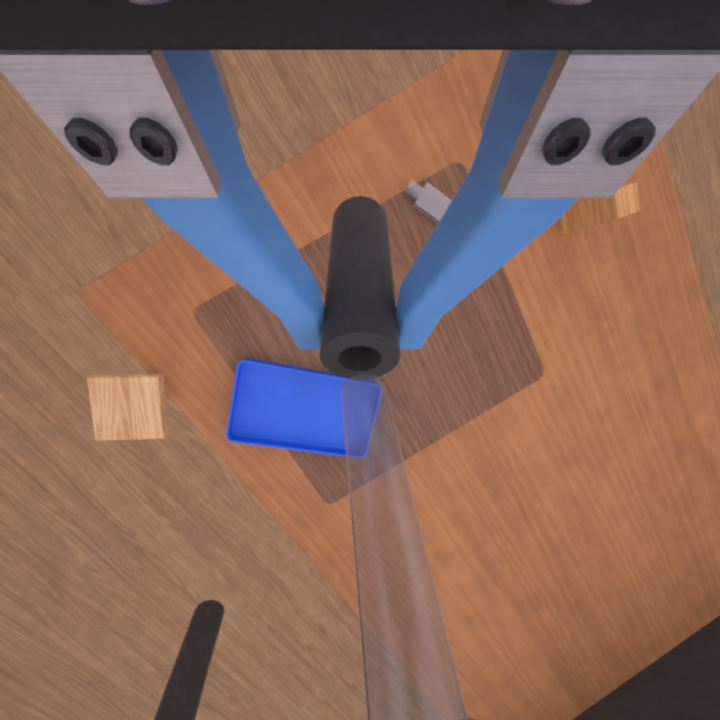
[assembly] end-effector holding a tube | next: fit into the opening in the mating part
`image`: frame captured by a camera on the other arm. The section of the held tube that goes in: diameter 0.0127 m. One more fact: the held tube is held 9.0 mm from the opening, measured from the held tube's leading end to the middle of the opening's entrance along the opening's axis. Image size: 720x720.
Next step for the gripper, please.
Swing the tube's tail end 6° left and 16° to the far side, pivoting on its tip. Shift the tube 0.1 cm left and 0.2 cm to the near side. Then guide it straight in.
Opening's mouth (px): [360, 359]
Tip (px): [363, 388]
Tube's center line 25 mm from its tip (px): [376, 468]
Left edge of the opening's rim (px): [337, 359]
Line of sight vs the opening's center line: 55°
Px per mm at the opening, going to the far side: 1.9
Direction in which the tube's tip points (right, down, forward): [-0.11, -0.64, 0.76]
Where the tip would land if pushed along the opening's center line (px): [362, 362]
